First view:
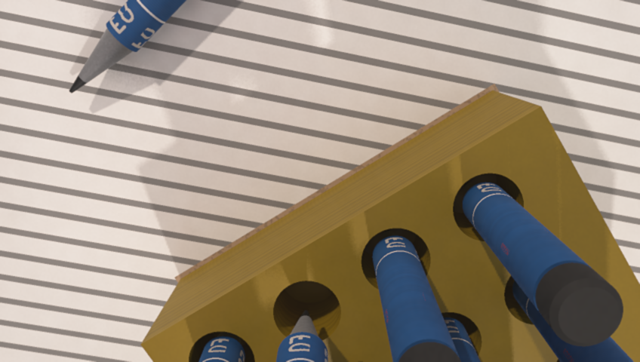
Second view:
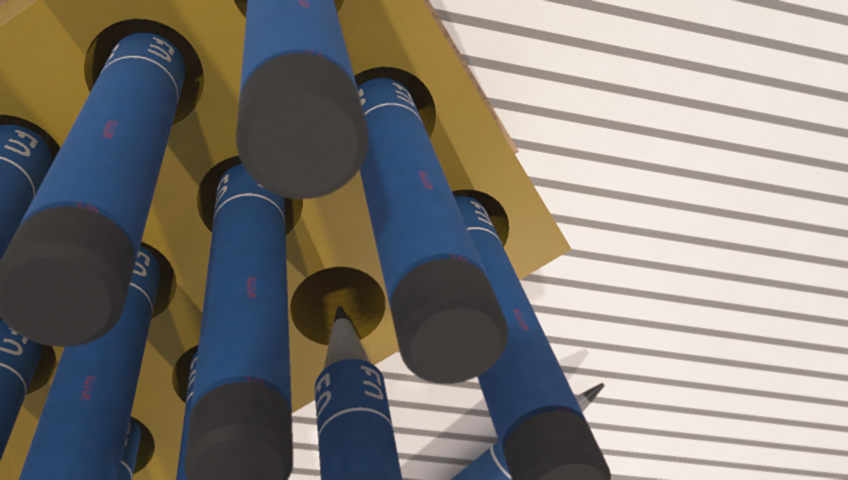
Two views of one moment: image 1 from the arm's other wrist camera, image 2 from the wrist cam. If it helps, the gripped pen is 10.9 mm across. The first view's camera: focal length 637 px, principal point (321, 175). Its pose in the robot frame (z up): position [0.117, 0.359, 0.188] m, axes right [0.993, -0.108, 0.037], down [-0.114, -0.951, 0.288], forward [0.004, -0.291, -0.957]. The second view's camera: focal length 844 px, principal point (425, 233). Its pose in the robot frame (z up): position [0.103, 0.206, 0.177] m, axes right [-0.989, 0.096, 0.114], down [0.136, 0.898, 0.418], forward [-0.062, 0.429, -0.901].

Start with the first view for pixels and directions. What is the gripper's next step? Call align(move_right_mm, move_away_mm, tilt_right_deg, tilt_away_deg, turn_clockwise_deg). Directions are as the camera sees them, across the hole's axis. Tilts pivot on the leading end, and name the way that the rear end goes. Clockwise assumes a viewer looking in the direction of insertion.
align(0.3, 0.2, 0, 0, 0)
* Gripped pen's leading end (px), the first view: (306, 312)
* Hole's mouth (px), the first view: (307, 312)
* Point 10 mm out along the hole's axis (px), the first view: (305, 330)
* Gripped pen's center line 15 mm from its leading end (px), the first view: (303, 340)
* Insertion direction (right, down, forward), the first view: [0.01, -0.21, 0.98]
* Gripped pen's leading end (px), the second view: (339, 308)
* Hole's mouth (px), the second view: (338, 307)
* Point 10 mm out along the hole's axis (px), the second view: (342, 340)
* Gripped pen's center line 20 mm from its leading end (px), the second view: (348, 379)
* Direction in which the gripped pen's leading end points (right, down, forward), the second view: [-0.16, -0.48, 0.86]
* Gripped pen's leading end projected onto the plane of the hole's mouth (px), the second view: (339, 308)
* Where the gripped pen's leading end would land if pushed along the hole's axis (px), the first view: (306, 311)
